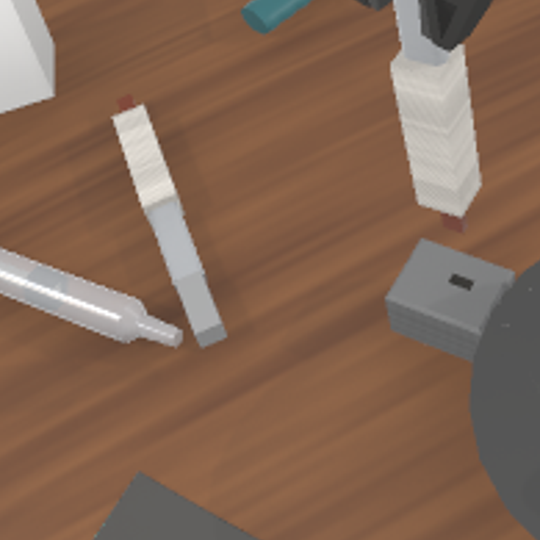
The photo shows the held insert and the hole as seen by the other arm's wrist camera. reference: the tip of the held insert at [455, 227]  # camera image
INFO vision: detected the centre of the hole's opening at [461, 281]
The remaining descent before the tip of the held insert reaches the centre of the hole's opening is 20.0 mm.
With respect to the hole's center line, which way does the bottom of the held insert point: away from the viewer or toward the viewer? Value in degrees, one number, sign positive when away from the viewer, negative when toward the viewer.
-3

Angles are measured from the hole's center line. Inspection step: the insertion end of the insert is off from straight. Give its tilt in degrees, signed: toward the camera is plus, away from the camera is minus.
3°
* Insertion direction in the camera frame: [-0.01, 0.56, 0.83]
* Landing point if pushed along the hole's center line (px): [460, 289]
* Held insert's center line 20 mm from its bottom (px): [442, 149]

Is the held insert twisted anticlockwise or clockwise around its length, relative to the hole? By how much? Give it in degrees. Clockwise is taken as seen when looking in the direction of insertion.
Can't tell exactly from this view: probably between 33° clockwise and 4° anticlockwise. I'd look again from closer, or from another side.

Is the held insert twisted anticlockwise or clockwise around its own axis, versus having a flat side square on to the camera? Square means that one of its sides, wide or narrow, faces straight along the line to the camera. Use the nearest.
Clockwise

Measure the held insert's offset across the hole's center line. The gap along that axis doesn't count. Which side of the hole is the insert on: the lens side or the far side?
the lens side
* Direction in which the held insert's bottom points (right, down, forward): [0.05, 0.60, 0.80]

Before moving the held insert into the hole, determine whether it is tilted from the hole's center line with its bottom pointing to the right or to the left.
Right

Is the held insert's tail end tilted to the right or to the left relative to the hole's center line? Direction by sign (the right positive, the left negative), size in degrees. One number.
-3
